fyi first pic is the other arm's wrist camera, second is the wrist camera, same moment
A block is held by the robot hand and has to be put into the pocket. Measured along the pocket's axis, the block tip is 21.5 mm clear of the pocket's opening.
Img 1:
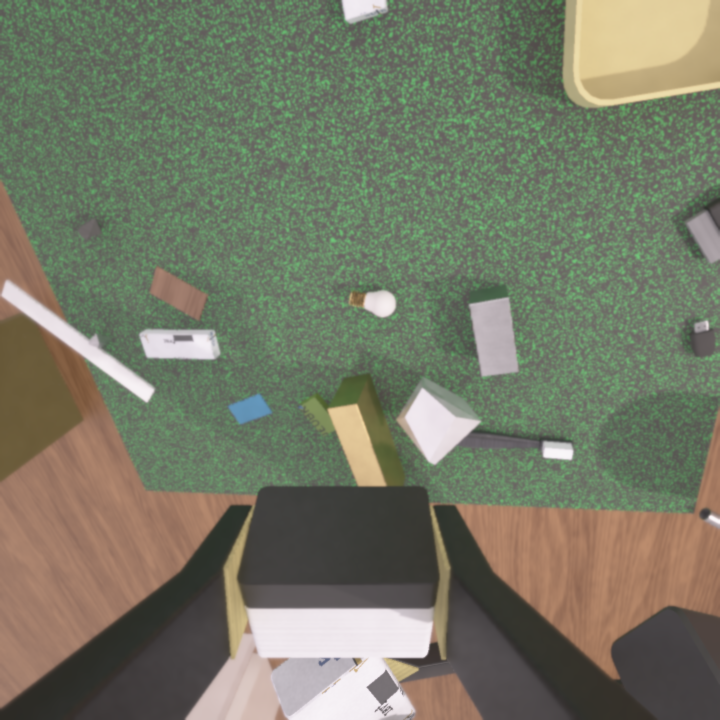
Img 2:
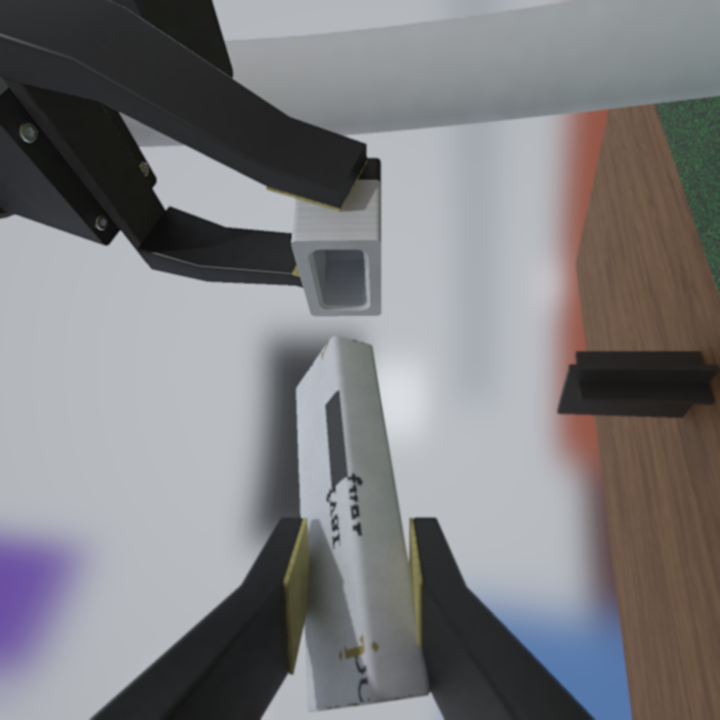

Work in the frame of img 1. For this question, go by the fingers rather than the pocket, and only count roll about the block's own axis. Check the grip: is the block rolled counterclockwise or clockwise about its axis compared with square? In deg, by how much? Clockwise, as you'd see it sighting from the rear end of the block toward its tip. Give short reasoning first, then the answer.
Across its tip, its midline runs from (278, 695) to (362, 629)
Square in the fingers, that would run from (275, 666) to (369, 656)
So it's rolled about 30° clockwise
So: Clockwise, 30 deg
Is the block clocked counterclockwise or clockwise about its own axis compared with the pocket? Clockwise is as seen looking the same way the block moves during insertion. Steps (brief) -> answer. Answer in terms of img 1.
Across its tip, its midline runs from (278, 695) to (362, 629)
Matched to the pocket, that would run from (275, 665) to (370, 657)
So it's rolled about 31° clockwise
So: Clockwise
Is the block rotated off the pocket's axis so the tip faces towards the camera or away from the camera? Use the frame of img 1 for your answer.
Towards
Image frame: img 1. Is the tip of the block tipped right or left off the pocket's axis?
Left
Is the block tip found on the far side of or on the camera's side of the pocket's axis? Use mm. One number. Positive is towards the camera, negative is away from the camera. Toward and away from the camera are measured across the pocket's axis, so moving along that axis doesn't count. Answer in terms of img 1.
1.2
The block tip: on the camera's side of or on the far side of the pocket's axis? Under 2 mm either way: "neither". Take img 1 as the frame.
neither
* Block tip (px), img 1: (321, 661)
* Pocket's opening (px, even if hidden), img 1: (344, 604)
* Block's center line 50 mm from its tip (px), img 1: (367, 709)
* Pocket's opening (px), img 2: (341, 283)
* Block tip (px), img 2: (332, 368)
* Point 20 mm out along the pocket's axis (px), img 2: (339, 352)
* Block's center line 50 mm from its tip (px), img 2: (353, 580)
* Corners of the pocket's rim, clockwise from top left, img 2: (311, 252), (363, 252), (366, 308), (323, 308)
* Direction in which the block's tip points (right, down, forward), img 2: [-0.12, -0.80, 0.59]
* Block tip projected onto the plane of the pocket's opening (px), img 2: (335, 295)
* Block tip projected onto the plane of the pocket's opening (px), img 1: (316, 614)
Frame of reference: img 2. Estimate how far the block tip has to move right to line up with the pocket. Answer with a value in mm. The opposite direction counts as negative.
1.4
